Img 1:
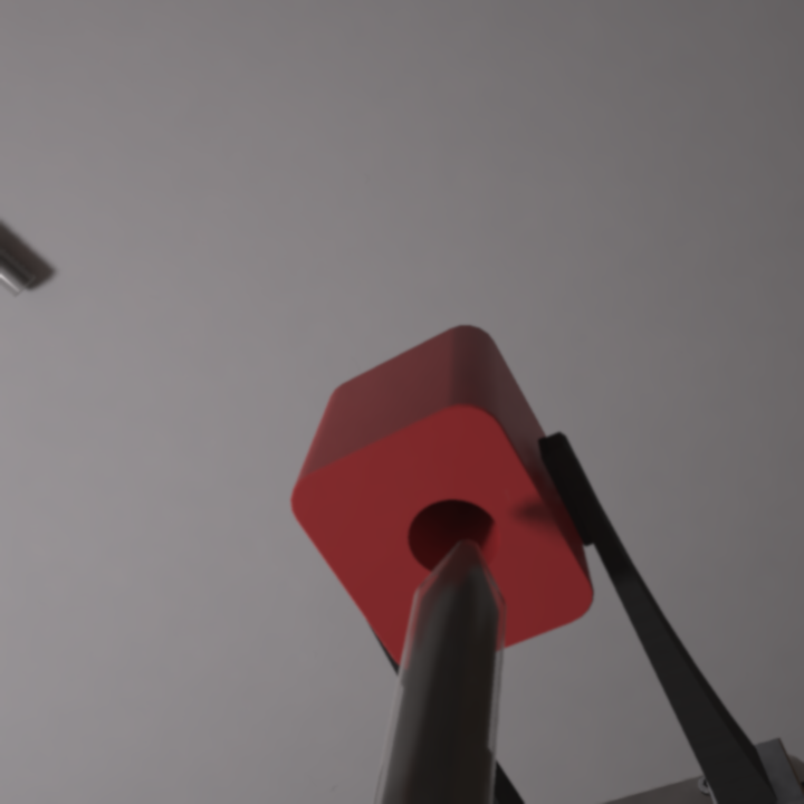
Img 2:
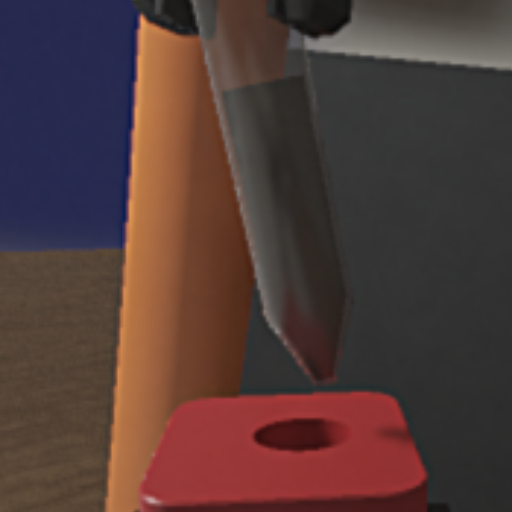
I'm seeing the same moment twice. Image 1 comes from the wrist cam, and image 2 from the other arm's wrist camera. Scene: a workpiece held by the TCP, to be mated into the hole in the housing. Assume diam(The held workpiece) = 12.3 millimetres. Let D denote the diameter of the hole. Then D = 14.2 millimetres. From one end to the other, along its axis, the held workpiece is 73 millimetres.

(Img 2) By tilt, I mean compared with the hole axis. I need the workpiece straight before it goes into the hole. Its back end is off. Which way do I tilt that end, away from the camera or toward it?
Away from the camera.
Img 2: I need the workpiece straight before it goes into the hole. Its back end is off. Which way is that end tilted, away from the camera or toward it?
Toward the camera.
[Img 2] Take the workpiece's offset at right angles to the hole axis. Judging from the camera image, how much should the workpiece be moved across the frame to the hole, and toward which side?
3.4 mm toward the left
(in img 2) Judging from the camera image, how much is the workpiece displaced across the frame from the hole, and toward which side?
3.4 mm toward the right
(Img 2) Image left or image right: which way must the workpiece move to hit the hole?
Image left
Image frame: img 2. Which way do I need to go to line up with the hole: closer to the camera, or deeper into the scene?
Closer to the camera.
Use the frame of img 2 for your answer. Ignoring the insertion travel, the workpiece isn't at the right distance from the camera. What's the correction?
Bring it closer to the camera.
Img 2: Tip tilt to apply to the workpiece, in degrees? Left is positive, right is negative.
+9.6°
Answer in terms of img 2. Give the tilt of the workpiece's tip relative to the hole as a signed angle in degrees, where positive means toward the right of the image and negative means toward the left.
+9.6°
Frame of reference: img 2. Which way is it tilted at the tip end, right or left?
right
